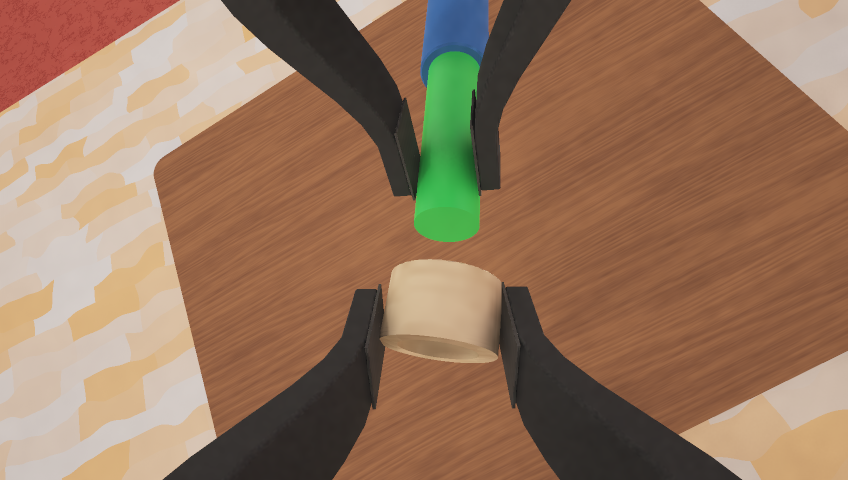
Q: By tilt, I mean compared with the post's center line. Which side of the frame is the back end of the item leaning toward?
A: Left

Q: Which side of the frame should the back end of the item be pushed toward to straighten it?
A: Right

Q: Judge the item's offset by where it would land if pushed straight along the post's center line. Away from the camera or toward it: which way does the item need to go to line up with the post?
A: away

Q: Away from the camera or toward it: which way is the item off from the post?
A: toward

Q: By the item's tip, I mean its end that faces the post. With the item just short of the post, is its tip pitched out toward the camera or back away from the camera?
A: Out toward the camera

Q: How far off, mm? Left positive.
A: -0.7 mm

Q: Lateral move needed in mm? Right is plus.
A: -0.7 mm

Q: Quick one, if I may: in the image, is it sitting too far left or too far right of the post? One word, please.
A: right
